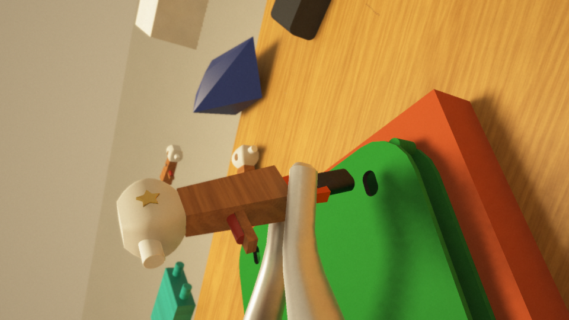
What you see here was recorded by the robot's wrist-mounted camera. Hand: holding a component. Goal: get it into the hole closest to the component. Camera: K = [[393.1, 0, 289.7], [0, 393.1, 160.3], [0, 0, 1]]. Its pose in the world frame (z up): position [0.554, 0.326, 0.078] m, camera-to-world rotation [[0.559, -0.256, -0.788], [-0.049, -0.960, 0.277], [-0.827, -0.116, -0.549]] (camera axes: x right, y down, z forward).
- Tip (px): [347, 179]
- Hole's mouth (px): [370, 183]
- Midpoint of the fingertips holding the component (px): [294, 176]
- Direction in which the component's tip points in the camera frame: [0.88, -0.14, 0.45]
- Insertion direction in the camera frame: [0.83, 0.12, 0.55]
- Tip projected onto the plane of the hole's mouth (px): [376, 182]
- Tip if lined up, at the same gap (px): [341, 179]
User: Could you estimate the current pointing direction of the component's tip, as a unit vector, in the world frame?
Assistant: [0.18, 0.22, -0.96]
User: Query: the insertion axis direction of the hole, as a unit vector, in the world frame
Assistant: [0.00, 0.00, -1.00]
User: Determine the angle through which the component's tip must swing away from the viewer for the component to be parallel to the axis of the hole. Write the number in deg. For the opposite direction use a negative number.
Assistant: 6.3
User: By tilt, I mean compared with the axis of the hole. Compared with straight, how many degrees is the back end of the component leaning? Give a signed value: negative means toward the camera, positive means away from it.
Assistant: +6.3°
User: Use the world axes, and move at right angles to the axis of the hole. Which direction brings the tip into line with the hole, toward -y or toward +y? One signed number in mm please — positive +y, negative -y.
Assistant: 0
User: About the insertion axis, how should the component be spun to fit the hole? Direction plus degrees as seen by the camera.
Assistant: CW 23.2°
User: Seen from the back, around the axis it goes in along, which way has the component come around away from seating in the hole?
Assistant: Counterclockwise
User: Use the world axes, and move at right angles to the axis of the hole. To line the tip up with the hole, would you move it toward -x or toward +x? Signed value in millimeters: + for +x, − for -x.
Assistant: -3
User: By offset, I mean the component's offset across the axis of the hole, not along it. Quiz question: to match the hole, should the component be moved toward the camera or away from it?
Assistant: Away from it
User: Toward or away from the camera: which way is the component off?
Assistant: Toward the camera
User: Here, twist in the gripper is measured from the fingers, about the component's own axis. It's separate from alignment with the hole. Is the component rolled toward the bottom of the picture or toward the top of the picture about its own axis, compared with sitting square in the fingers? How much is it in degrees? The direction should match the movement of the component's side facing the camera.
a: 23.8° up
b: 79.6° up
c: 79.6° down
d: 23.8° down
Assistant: a
